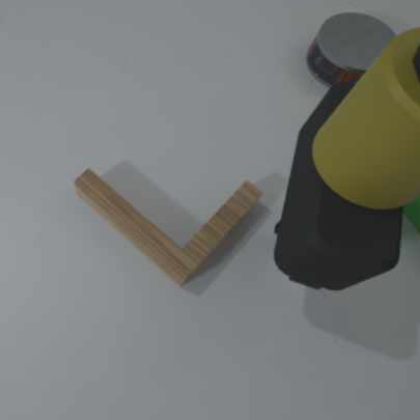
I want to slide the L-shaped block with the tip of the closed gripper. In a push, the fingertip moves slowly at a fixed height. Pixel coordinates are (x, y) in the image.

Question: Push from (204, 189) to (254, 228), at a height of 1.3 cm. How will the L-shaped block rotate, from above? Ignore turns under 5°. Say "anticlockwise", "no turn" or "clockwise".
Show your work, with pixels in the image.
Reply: In the image, it goes mostly right.
The center of mass is at (168, 226).
The push's line passes above the center of mass.
Pushing right, above the center of mass, turns it clockwise.
Answer: clockwise
